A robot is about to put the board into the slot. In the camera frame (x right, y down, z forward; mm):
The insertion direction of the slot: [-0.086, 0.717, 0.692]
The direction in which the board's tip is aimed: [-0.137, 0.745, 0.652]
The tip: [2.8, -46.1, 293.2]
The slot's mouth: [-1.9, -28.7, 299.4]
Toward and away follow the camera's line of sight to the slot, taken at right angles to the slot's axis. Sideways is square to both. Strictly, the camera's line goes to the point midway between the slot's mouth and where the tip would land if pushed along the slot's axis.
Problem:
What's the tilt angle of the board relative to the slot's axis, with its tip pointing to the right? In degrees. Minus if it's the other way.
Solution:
-3
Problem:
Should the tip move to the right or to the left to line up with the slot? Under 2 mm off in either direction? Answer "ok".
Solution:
left
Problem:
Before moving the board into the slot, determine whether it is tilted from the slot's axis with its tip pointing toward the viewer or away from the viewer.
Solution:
toward
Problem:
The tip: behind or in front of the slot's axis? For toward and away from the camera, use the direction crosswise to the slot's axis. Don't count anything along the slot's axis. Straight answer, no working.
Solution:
behind
